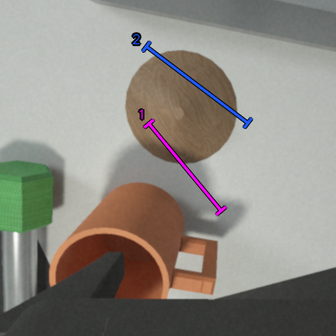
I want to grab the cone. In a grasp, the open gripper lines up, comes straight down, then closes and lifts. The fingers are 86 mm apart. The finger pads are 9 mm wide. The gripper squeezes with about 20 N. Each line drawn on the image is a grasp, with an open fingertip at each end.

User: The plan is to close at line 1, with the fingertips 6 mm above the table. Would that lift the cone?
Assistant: No
